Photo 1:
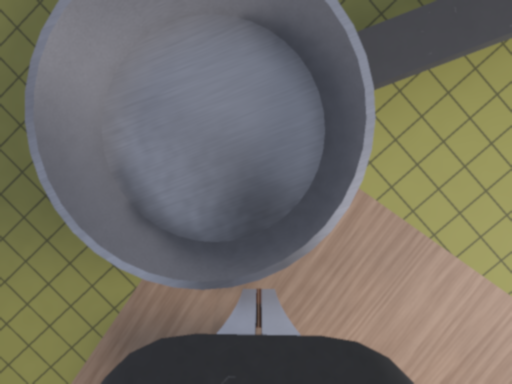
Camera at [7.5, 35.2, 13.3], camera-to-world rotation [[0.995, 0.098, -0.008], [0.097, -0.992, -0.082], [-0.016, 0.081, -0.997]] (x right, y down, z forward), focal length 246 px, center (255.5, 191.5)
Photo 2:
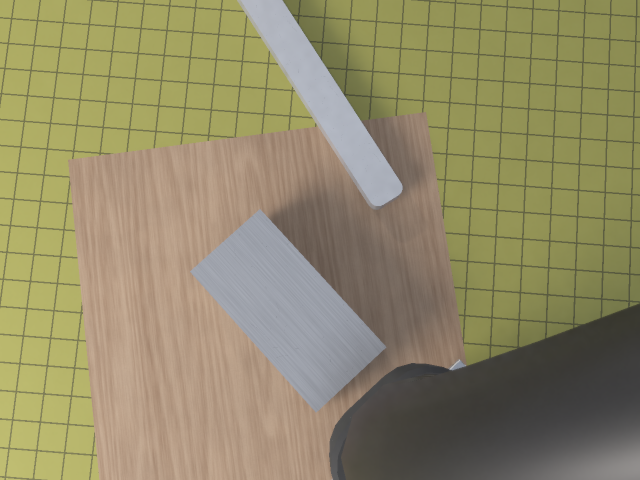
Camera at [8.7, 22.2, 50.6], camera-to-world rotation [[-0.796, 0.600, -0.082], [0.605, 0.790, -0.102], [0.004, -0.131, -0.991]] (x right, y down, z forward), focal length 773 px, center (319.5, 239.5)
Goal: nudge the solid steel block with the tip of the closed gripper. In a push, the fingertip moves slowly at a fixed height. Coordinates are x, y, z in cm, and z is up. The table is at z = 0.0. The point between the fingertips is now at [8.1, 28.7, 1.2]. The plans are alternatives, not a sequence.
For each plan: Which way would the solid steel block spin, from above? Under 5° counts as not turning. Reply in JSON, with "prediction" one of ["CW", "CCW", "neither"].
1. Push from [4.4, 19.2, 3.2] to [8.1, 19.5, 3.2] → {"prediction": "neither"}
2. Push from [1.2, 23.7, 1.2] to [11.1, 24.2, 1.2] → {"prediction": "CW"}
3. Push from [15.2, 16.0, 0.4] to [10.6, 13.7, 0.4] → {"prediction": "CW"}
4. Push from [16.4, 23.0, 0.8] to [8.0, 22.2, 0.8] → {"prediction": "CCW"}
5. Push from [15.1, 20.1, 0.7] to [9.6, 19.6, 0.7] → {"prediction": "neither"}
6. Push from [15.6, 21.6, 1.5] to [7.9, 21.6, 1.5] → {"prediction": "CCW"}
